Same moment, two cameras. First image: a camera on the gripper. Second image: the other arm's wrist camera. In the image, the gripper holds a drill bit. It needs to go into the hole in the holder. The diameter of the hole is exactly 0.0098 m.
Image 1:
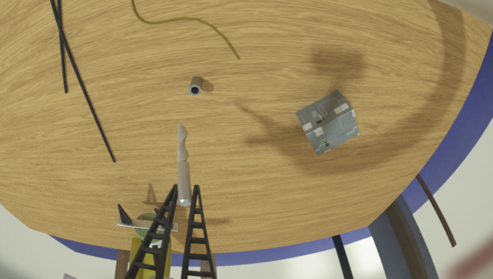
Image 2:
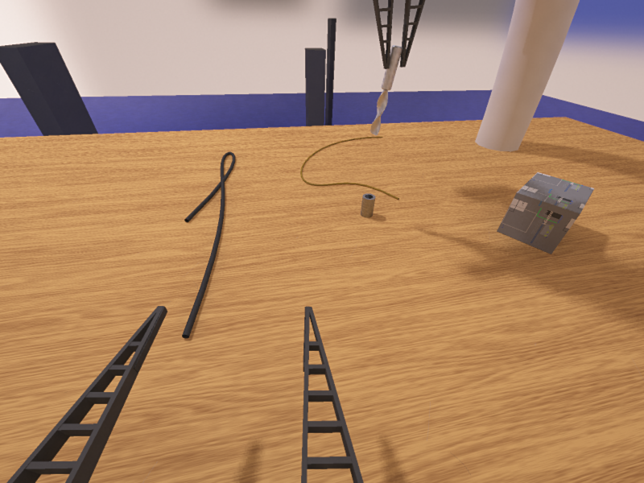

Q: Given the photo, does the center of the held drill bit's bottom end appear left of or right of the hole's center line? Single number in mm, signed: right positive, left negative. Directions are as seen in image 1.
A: -4

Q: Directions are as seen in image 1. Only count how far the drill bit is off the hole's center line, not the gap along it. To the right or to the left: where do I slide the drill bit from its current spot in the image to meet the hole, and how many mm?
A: To the right, 4 mm

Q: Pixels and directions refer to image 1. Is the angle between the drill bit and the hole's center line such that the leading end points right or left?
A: Left

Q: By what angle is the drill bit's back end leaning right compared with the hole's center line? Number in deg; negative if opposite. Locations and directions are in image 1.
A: 8
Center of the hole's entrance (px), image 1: (194, 90)
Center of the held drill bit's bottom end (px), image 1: (182, 127)
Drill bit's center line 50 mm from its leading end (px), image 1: (183, 174)
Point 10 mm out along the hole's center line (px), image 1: (194, 94)
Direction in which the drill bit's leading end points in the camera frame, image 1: [-0.23, -0.70, 0.67]
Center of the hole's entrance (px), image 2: (369, 196)
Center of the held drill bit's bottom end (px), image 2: (373, 133)
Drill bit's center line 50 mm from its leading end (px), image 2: (388, 77)
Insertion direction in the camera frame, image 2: [-0.02, 0.78, 0.62]
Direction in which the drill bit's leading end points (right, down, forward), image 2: [-0.15, 0.75, 0.64]
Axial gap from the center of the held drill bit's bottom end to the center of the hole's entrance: 71 mm
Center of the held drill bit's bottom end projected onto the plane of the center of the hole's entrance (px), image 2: (365, 195)
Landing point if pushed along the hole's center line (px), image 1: (191, 89)
